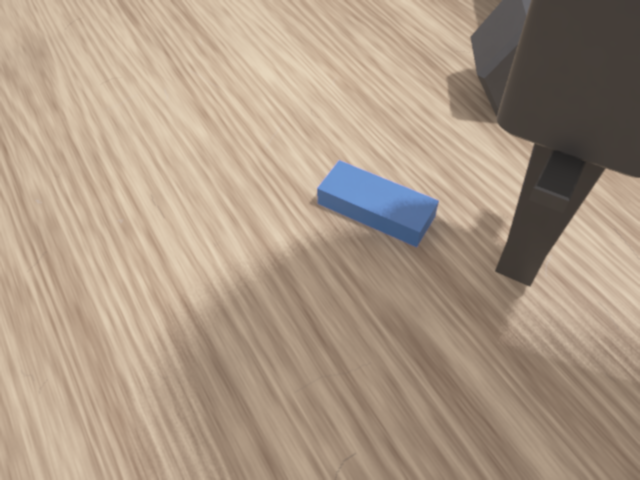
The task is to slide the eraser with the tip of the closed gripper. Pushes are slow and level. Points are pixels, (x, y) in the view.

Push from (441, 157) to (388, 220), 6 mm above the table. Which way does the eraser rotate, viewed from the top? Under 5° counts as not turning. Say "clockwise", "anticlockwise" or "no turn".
clockwise
